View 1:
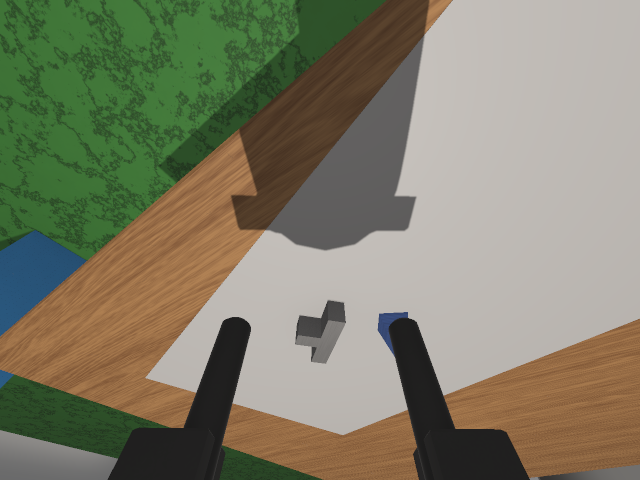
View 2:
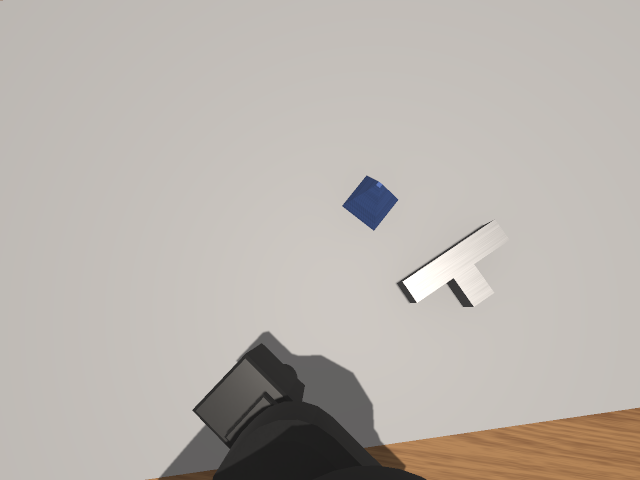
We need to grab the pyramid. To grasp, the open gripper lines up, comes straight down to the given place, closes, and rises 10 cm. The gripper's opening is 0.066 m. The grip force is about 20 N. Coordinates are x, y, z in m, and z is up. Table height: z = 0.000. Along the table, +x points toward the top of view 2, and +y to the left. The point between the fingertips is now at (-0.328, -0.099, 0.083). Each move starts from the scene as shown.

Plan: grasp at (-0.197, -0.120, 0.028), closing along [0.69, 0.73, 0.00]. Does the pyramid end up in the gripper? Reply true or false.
true

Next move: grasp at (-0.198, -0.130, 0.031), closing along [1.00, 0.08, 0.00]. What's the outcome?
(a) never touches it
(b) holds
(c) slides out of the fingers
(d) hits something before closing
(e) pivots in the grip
c

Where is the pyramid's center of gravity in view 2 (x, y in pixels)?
(372, 198)
